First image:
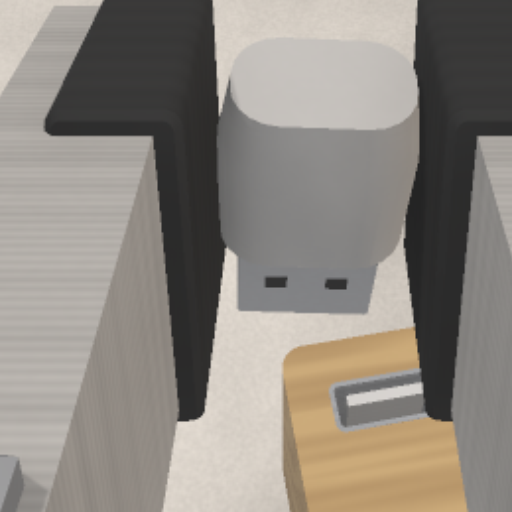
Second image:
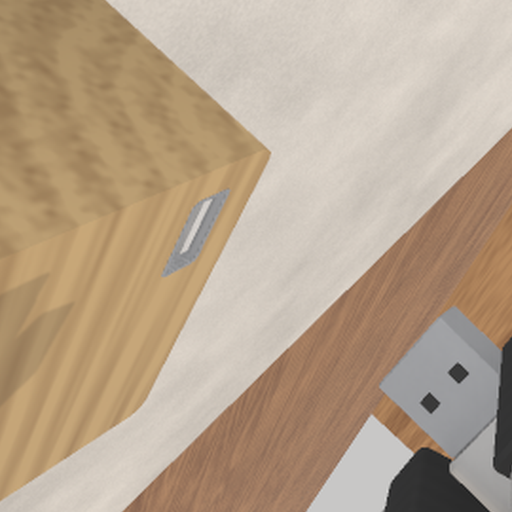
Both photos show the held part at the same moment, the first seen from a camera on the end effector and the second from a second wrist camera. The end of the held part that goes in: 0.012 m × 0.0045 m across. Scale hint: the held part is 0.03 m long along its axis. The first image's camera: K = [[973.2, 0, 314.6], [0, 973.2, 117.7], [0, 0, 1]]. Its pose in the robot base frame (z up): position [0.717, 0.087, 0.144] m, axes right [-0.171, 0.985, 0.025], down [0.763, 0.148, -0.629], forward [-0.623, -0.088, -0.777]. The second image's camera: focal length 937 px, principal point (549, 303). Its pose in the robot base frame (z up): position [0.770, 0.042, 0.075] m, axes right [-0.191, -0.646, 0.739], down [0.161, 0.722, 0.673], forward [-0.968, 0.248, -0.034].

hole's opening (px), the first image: (388, 398)
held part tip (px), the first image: (302, 292)
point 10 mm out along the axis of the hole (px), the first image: (396, 361)
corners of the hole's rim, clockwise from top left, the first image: (333, 387), (434, 370), (445, 409), (341, 427)
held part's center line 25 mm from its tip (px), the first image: (320, 124)
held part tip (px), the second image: (415, 345)
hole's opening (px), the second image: (195, 233)
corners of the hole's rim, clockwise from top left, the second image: (196, 205), (227, 191), (193, 259), (164, 274)
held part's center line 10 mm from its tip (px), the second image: (479, 407)
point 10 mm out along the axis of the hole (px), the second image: (256, 289)
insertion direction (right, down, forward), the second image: [-0.74, -0.67, 0.03]
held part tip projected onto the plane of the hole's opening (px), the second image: (225, 170)
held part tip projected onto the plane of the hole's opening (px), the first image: (299, 415)
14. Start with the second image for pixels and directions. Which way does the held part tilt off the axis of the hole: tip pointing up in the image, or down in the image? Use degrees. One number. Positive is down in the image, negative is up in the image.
-1
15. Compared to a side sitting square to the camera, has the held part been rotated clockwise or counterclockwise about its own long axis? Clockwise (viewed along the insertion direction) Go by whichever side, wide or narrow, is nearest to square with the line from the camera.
counterclockwise
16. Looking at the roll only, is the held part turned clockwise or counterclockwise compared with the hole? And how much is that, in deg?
clockwise, 11°
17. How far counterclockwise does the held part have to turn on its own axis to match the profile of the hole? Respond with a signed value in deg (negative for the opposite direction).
11
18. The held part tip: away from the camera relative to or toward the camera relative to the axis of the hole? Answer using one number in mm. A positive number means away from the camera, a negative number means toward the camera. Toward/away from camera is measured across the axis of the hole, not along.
-7.7
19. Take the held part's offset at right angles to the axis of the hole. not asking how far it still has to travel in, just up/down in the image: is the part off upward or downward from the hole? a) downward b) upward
b
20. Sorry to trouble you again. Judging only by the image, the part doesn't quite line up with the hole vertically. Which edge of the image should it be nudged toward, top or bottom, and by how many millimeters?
Bottom, 7.6 mm
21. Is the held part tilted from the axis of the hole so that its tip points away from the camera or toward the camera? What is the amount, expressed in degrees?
toward, 1°
